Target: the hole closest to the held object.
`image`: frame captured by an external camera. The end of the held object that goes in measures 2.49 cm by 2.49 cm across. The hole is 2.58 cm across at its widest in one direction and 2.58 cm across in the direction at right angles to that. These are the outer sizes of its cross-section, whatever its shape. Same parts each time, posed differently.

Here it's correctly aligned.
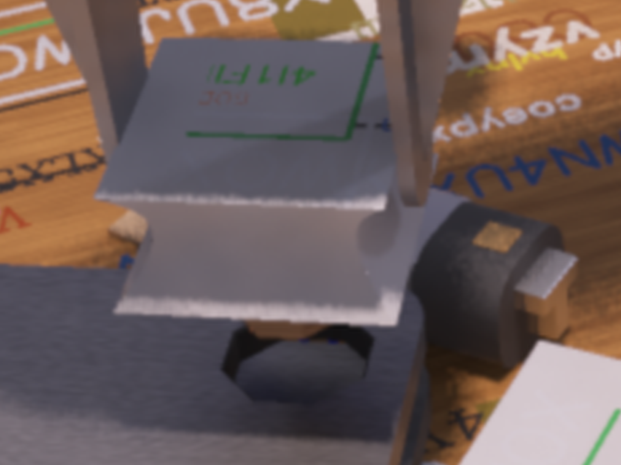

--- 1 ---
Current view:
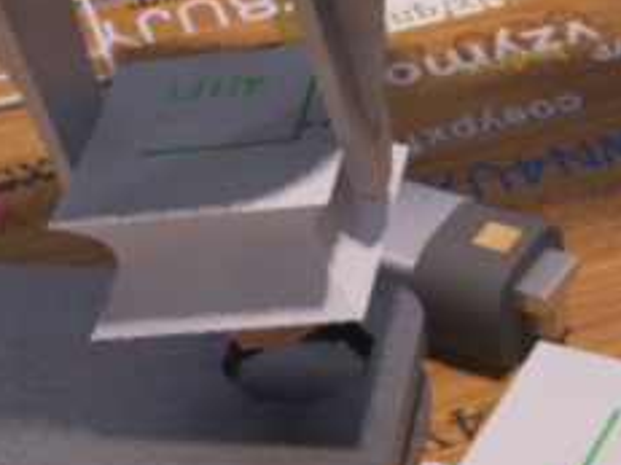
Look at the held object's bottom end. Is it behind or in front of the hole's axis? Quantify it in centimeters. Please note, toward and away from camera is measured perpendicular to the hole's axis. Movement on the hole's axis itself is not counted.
in front, 0.15 cm
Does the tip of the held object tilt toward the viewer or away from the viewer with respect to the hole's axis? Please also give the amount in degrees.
toward, 2 deg
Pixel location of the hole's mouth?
x=298, y=353
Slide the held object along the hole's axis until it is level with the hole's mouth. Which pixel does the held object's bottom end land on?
x=284, y=361
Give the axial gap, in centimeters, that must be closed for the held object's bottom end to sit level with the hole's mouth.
1.16 cm
